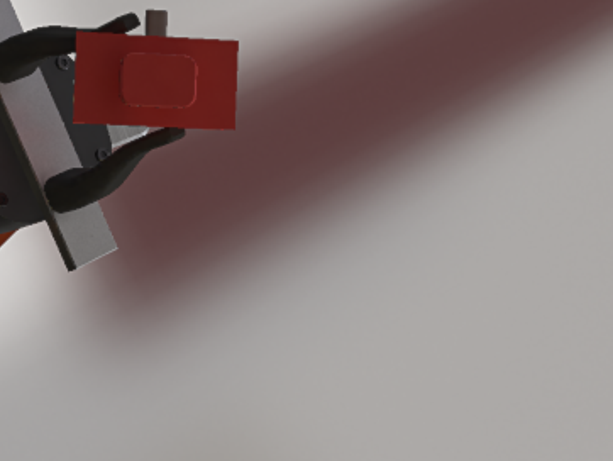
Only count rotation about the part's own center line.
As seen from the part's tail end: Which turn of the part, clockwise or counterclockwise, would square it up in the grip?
clockwise
